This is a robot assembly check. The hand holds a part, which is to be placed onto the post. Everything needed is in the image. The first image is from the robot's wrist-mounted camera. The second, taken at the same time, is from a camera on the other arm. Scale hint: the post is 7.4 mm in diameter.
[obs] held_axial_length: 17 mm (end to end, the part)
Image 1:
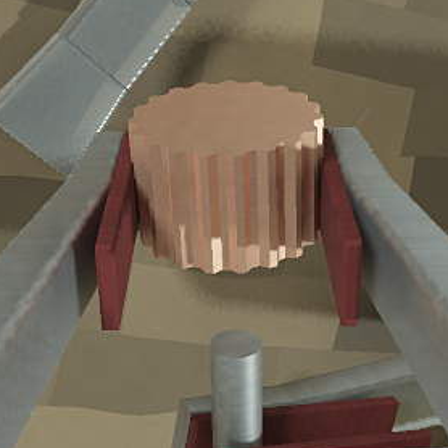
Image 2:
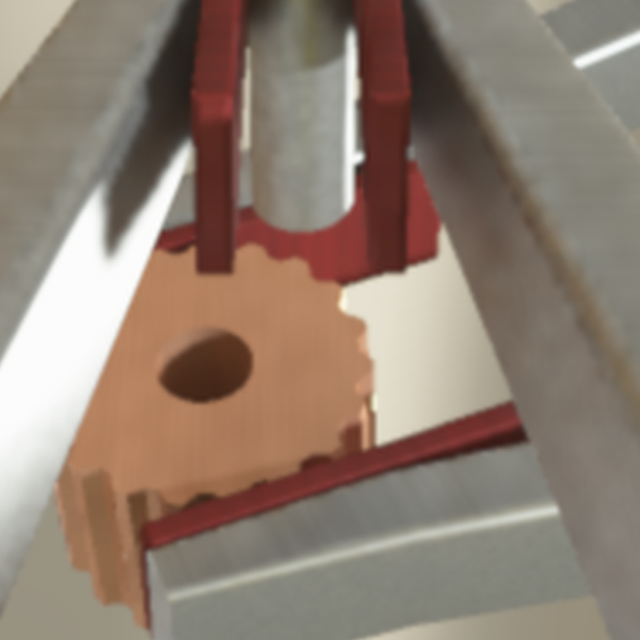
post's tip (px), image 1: [235, 343]
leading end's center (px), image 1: [229, 224]
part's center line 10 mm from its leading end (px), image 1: [227, 162]
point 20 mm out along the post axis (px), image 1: [233, 217]
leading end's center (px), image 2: [204, 364]
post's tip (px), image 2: [301, 197]
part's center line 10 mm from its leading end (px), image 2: [213, 446]
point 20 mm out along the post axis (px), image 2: [301, 383]
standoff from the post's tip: 15.0 mm
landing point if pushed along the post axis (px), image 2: [198, 221]
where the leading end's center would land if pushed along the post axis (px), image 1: [231, 314]
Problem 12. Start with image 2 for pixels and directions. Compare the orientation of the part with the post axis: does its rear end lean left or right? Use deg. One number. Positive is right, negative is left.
+3
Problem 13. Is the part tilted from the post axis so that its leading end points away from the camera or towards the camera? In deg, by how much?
2 degrees towards
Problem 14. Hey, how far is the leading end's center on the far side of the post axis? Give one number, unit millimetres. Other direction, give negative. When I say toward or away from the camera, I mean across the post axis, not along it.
-2.4
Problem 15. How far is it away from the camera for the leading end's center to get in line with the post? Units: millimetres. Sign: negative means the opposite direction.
+2.4
